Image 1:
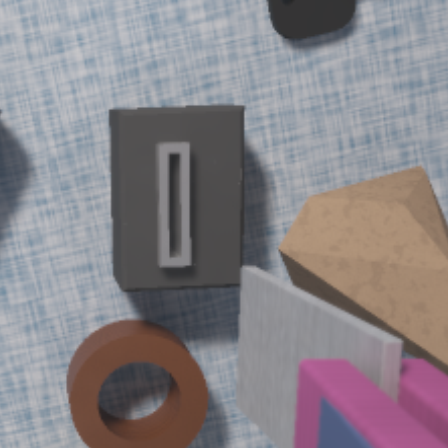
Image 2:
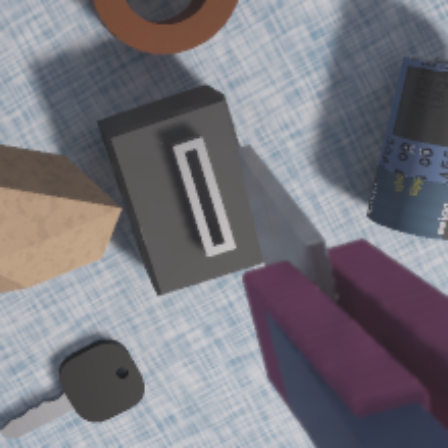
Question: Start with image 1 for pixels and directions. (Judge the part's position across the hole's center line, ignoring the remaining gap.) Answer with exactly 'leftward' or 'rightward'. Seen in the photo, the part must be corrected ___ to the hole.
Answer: leftward
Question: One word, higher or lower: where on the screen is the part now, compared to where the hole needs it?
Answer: lower
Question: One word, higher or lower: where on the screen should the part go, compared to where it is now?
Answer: higher
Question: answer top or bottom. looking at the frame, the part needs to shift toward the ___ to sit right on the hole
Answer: top
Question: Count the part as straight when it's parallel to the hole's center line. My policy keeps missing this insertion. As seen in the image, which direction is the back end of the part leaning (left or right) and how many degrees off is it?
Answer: Right, 6 degrees
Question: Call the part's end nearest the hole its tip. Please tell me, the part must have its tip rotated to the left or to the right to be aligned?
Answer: To the right.
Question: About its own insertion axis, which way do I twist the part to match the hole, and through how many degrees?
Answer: Counterclockwise, through 2 degrees.
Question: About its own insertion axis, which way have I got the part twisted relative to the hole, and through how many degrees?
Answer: Clockwise, through 2 degrees.
